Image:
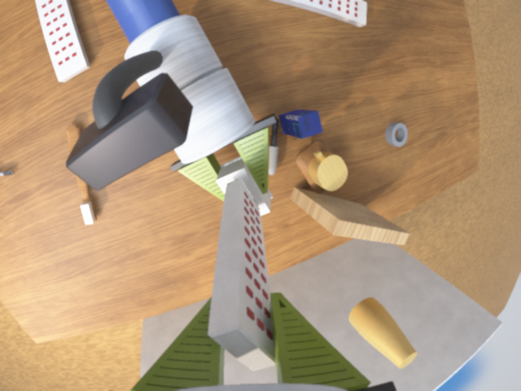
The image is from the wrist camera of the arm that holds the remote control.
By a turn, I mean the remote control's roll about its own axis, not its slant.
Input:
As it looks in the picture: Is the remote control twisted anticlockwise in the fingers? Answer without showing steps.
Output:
Yes

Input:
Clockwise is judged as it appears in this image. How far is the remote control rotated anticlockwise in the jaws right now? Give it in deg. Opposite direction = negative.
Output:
28.3
